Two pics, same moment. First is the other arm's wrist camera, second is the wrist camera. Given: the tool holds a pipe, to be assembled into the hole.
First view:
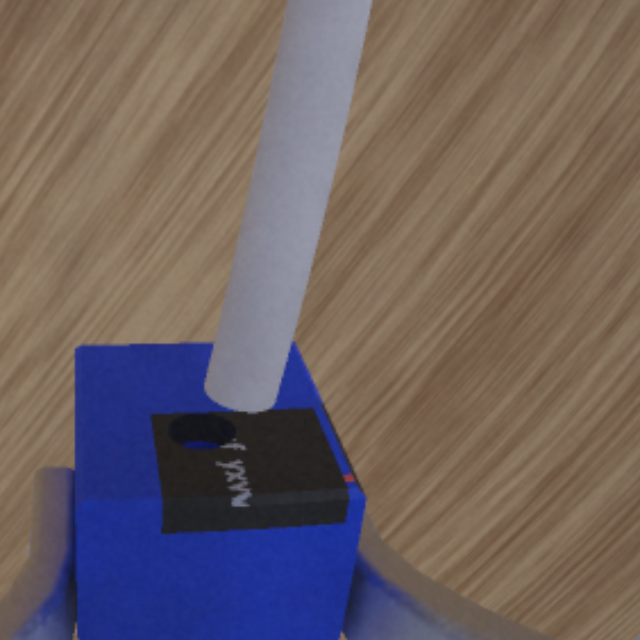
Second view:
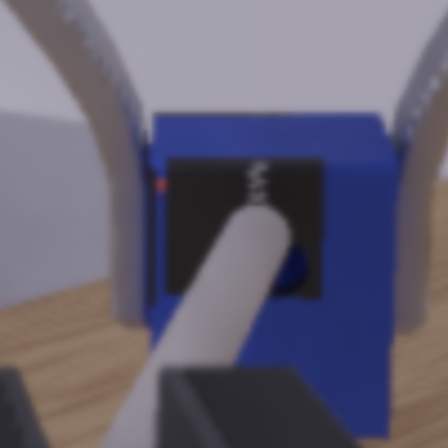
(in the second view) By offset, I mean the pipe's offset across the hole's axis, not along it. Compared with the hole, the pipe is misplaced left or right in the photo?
Left

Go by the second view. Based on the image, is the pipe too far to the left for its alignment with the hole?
Yes

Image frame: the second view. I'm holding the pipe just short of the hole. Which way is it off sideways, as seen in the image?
Left.

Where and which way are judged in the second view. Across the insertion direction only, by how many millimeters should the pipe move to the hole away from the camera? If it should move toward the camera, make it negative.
+6.3 mm

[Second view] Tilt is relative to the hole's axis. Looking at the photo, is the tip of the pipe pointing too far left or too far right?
It's pointing too far right.

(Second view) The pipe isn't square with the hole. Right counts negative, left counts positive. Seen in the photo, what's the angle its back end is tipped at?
9°

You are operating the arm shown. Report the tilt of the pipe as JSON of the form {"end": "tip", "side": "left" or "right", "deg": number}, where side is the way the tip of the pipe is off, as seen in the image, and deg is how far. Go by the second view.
{"end": "tip", "side": "right", "deg": 9}

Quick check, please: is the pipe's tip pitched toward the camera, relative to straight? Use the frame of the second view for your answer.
No

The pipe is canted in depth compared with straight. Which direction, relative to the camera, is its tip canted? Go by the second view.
Away from the camera
